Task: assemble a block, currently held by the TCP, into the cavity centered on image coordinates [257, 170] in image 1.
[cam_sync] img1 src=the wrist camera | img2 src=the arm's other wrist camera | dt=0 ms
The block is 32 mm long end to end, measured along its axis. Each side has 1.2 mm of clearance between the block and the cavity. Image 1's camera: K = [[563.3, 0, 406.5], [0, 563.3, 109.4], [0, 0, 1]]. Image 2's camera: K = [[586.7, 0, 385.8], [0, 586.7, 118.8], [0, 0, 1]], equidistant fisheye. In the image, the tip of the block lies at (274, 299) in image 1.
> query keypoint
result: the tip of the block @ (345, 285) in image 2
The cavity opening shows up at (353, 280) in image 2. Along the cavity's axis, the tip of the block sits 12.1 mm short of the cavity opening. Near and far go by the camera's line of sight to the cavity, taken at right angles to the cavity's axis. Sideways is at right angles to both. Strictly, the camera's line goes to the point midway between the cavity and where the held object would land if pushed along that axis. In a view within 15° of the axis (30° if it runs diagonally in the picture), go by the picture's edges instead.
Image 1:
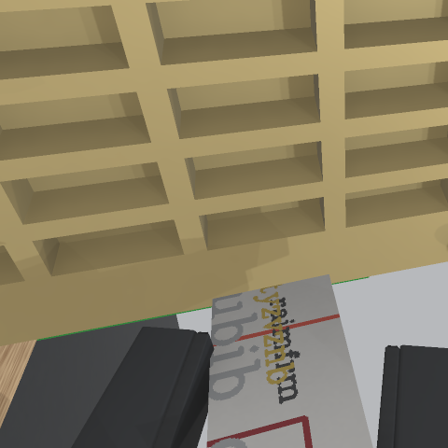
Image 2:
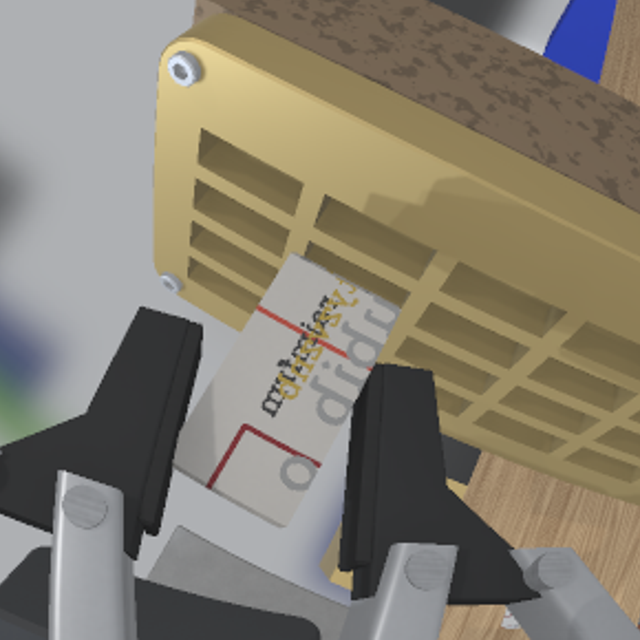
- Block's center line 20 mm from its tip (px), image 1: (287, 417)
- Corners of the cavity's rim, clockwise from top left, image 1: (184, 158), (321, 140), (323, 181), (194, 199)
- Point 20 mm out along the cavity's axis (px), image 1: (268, 287)
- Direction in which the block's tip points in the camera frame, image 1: [-0.28, -0.37, 0.89]
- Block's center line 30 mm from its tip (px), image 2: (233, 481)
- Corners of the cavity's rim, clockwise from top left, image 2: (308, 240), (411, 292), (395, 317), (299, 268)
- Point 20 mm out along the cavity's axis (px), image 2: (301, 374)
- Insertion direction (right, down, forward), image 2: [0.34, -0.52, 0.78]
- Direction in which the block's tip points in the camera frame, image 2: [0.43, -0.70, 0.58]
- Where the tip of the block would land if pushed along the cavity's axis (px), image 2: (377, 227)
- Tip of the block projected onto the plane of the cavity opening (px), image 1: (268, 234)

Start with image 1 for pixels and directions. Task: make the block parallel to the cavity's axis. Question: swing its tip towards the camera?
Yes

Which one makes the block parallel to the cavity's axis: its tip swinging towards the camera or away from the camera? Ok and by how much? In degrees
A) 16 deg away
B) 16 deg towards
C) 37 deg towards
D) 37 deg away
B

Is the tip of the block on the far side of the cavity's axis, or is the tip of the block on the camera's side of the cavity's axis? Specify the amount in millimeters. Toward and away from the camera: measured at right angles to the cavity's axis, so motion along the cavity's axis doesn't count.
Far side, 14.5 mm
